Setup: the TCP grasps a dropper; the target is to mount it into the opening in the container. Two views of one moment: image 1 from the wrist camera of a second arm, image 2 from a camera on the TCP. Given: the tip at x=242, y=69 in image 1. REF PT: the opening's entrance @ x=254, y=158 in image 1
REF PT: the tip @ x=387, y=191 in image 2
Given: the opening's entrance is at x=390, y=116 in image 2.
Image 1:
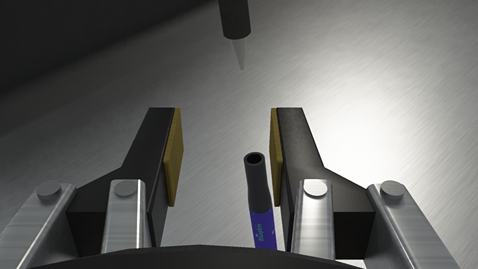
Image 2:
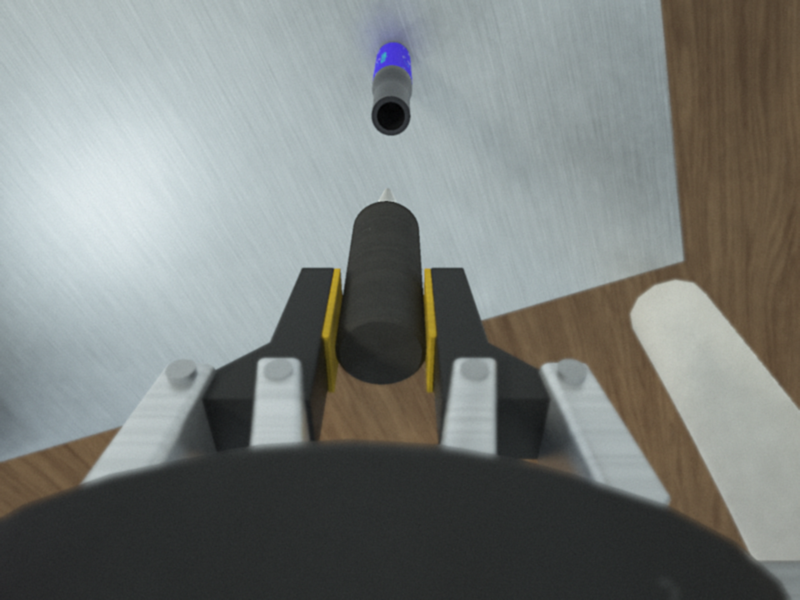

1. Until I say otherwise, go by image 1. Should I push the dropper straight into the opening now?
Yes. It's lined up and straight, so guide it straight in.
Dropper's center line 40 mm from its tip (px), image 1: x=234, y=11
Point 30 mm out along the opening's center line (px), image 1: x=249, y=127
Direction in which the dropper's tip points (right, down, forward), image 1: [0.12, 0.79, 0.60]
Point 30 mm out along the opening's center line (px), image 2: x=389, y=139
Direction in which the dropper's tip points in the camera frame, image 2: [0.00, -0.57, 0.82]
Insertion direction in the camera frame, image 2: [0.00, -0.57, 0.82]
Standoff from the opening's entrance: 79 mm
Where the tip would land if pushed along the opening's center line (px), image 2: x=391, y=116
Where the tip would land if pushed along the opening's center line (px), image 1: x=254, y=158
